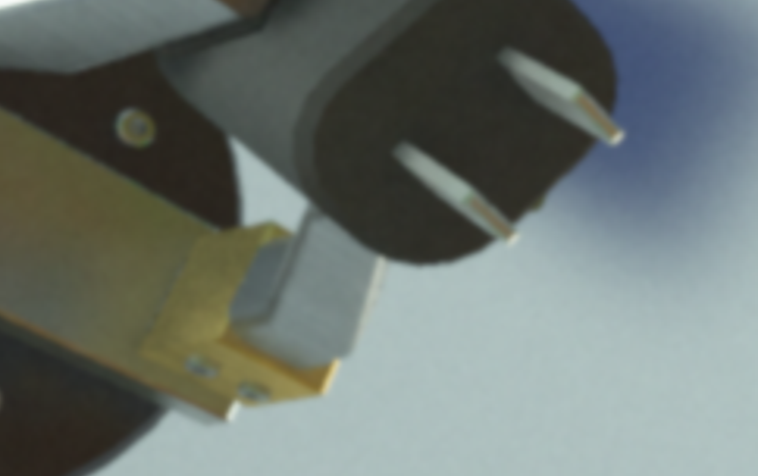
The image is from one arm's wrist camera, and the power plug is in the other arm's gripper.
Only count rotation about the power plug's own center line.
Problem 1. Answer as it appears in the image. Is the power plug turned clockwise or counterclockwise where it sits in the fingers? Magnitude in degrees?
Clockwise, 8°
